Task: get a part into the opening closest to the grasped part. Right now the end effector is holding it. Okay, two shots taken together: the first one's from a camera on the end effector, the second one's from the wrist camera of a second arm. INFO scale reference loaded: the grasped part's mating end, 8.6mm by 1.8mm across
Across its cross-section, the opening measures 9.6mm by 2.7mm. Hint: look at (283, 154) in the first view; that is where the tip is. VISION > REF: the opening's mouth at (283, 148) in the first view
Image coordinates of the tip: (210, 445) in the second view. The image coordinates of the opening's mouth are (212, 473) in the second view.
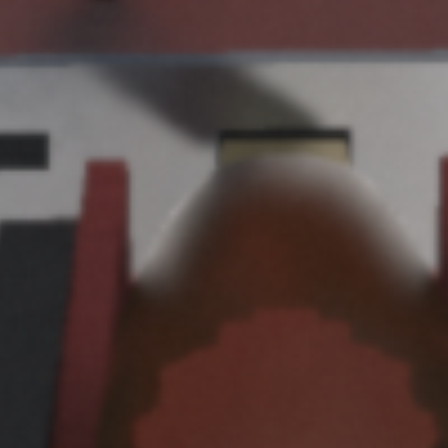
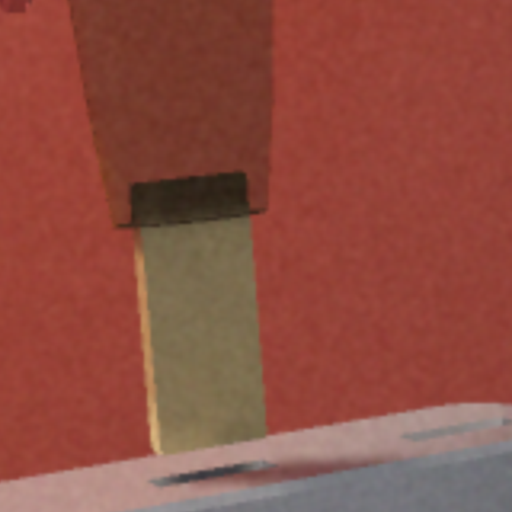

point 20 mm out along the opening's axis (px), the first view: (284, 207)
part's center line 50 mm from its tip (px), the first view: (285, 343)
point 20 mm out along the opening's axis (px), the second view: (190, 208)
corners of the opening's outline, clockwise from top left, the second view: (146, 480), (262, 459), (277, 466), (159, 487)
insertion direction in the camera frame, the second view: [0.08, 0.99, 0.14]
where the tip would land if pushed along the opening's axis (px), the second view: (212, 473)
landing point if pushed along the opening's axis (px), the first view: (283, 148)

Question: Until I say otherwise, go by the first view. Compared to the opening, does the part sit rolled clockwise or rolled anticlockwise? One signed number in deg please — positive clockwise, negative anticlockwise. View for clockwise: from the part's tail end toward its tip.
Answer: 0
